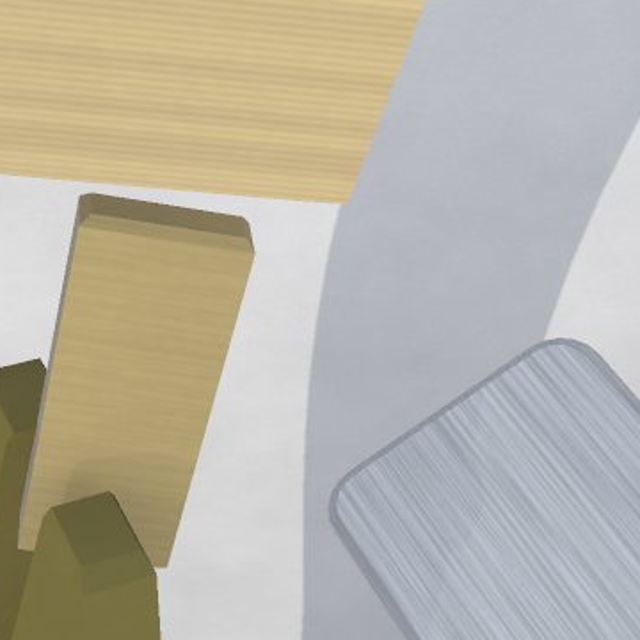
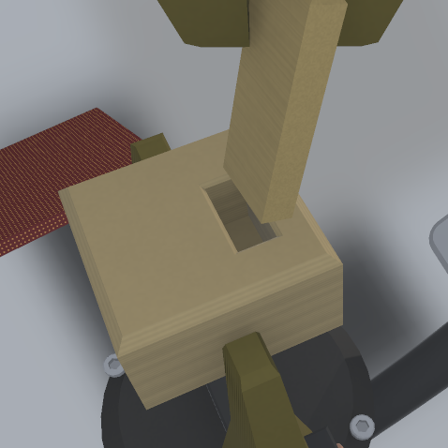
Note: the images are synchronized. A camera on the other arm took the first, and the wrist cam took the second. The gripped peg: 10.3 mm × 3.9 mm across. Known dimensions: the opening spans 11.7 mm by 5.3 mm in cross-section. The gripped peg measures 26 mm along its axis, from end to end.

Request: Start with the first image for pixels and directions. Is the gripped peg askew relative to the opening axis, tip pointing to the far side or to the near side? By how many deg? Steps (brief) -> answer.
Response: Tip at (168, 215)
20 mm back along its center line: (106, 480)
If it were straight, that would be at (121, 415)
The difference has a component of 74.5 px to the near side
At about 11.94 px/mm, that's 74.5 / 11.94 = 6.2 mm
Its rear end leans asin(6.2 / 20) = 18° that way, so its tip points to the far side
So: 18 degrees to the far side

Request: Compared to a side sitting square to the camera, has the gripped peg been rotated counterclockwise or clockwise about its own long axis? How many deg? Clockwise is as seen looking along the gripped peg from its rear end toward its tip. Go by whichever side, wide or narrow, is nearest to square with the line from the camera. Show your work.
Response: Across its tip, its midline runs from (91, 202) to (244, 227)
Square to the camera, that would run from (92, 197) to (244, 232)
So it's rolled about 9° clockwise
So: 9 degrees clockwise

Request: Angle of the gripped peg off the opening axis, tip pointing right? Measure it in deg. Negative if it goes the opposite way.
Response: 1

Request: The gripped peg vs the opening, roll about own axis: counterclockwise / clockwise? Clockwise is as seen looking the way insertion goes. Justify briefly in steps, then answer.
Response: Across its tip, its midline runs from (91, 202) to (244, 227)
Matched to the opening, that would run from (91, 204) to (244, 225)
So it's rolled about 3° counterclockwise
So: Counterclockwise

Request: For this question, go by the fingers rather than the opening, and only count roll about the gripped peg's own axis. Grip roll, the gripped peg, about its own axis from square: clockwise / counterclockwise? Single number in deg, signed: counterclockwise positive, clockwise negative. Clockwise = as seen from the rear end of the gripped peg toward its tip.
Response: 27
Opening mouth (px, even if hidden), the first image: (86, 90)
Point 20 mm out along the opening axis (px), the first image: (51, 329)
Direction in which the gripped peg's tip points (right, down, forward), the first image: [0.17, -0.79, -0.59]
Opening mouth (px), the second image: (239, 209)
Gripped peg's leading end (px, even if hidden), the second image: (255, 196)
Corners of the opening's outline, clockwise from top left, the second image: (203, 185), (241, 171), (276, 233), (237, 249)
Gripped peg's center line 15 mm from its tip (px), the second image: (279, 79)
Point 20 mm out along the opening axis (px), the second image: (215, 85)
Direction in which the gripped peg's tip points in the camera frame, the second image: [-0.20, 0.69, 0.69]
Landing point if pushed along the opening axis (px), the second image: (262, 238)
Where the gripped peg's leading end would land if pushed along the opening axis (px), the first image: (192, 110)
